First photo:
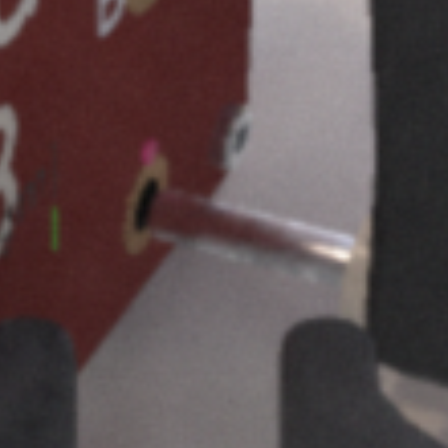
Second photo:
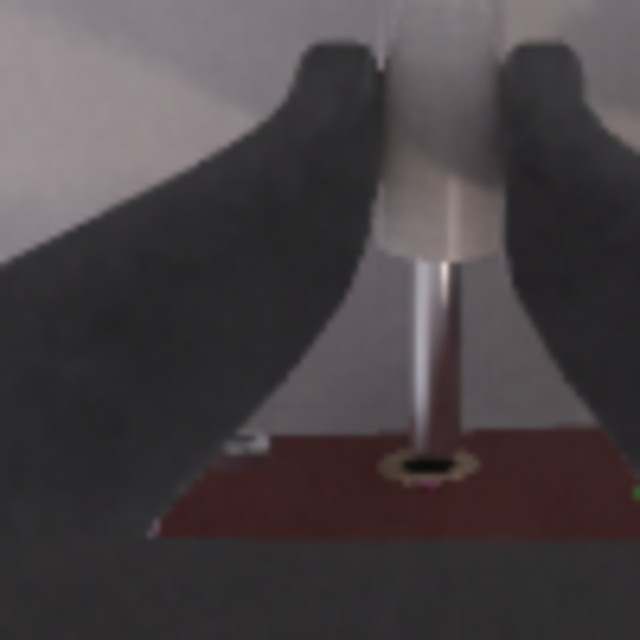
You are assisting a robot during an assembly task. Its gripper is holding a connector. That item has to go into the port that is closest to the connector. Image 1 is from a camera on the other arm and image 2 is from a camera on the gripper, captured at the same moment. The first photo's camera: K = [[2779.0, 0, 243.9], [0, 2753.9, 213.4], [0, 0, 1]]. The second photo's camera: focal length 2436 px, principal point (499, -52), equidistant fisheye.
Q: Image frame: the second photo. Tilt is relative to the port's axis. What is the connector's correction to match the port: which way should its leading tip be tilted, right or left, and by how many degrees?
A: Right, 2 degrees
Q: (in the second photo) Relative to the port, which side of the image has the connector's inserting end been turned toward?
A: Left
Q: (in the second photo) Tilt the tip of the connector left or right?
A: Right
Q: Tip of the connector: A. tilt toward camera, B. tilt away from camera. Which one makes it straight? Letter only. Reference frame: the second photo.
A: A
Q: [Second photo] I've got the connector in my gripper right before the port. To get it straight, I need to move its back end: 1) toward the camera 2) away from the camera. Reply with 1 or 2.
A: 2
